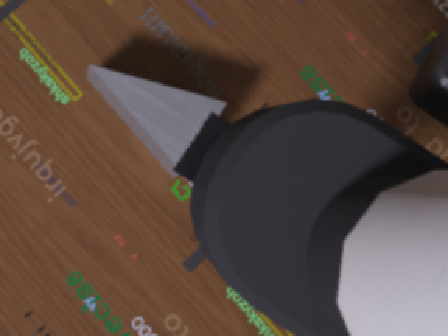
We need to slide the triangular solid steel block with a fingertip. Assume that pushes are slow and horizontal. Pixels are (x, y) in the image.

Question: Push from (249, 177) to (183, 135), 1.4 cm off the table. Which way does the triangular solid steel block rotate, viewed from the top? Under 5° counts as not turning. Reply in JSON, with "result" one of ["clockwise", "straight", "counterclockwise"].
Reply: {"result": "straight"}
